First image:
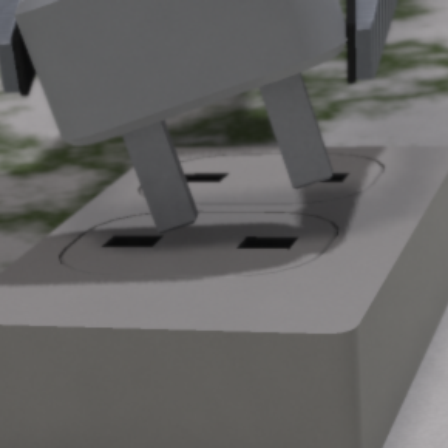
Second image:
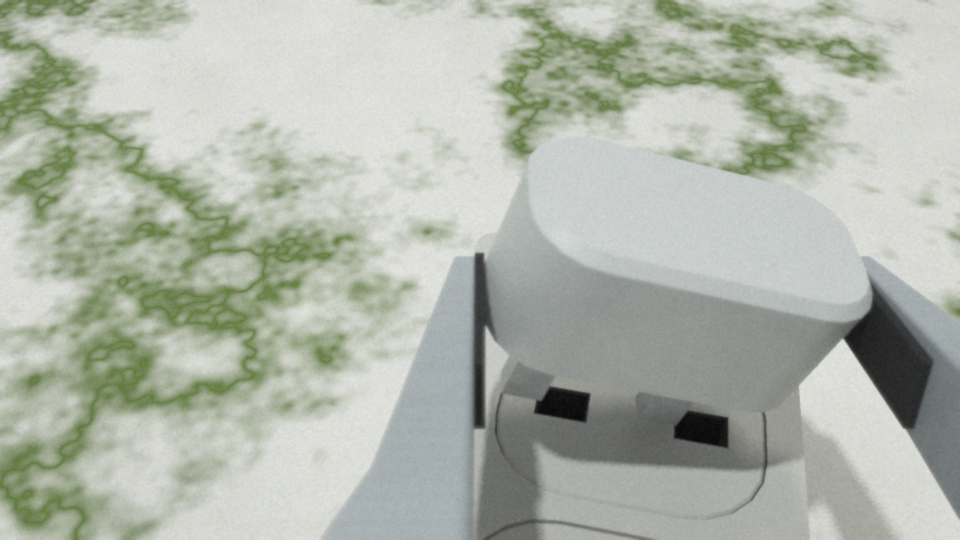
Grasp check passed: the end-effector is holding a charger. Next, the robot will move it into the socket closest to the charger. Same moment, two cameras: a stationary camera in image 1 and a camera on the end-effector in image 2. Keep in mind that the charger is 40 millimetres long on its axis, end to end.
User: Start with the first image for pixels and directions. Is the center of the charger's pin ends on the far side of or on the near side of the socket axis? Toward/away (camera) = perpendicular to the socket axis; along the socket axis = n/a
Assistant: far side

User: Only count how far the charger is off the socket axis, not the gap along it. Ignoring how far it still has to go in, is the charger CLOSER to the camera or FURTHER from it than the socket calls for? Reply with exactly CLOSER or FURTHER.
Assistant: FURTHER

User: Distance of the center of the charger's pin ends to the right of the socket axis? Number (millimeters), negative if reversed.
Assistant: 7.7

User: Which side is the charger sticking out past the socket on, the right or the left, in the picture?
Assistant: right

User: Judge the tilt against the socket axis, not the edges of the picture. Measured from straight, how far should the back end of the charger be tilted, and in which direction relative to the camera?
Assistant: 4°, toward the camera

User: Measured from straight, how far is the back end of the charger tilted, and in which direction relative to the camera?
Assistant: 4°, away from the camera

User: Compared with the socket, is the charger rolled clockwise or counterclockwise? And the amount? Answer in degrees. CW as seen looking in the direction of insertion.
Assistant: 12° counterclockwise

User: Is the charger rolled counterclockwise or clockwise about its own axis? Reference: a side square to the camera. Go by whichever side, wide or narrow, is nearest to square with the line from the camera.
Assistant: clockwise

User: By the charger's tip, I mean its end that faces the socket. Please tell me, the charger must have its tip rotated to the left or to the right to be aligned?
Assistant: To the left.

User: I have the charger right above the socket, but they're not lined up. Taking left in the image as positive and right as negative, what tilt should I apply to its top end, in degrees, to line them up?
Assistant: -15°
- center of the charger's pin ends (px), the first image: (246, 204)
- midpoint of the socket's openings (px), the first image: (199, 242)
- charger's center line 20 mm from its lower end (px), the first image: (202, 79)
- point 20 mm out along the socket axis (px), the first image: (188, 113)
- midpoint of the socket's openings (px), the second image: (631, 415)
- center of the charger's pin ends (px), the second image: (587, 400)
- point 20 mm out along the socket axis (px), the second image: (650, 329)
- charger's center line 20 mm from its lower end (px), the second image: (641, 318)
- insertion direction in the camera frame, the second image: [-0.02, 0.73, 0.68]
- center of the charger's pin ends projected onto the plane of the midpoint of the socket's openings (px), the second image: (584, 421)
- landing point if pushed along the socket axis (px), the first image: (248, 236)

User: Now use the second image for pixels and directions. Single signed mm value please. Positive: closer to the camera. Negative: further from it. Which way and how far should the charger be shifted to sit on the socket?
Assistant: -3.3

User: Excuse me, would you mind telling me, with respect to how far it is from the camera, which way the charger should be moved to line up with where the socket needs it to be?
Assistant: Farther from the camera
